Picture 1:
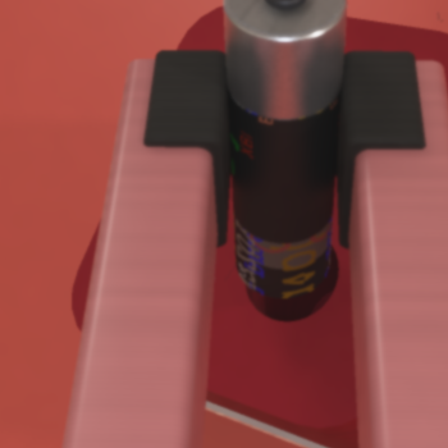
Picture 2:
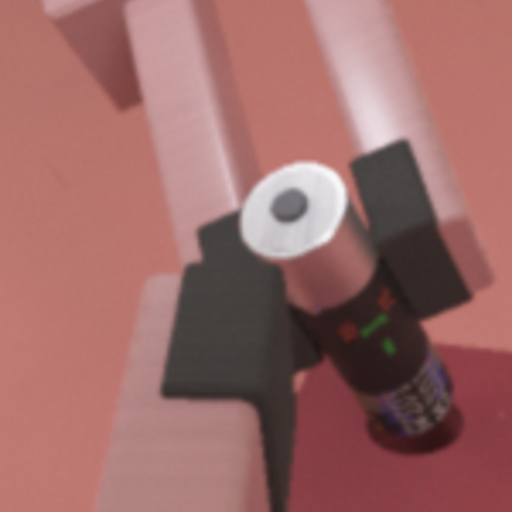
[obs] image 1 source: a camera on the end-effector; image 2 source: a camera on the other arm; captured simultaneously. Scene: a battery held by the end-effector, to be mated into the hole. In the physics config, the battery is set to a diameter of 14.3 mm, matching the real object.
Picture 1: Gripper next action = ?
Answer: Tilt the battery's back end 19.3 degrees left and 17.0 degrees down in the image, pivoting on its leading end. Shift the battery 0.6 mm left. Then slide it straight in.
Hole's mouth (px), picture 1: (291, 273)
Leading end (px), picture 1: (282, 260)
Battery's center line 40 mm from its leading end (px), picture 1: (284, 63)
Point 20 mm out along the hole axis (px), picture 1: (244, 228)
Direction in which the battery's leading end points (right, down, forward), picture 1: [0.02, 0.68, 0.73]
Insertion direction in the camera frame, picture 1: [0.37, 0.41, 0.83]
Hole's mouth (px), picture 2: (414, 423)
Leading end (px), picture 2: (409, 395)
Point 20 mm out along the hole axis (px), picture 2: (411, 320)
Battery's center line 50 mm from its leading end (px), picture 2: (291, 208)
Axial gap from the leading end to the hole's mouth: 5.7 mm
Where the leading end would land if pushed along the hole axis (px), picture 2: (410, 423)
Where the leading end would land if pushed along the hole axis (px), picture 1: (294, 272)
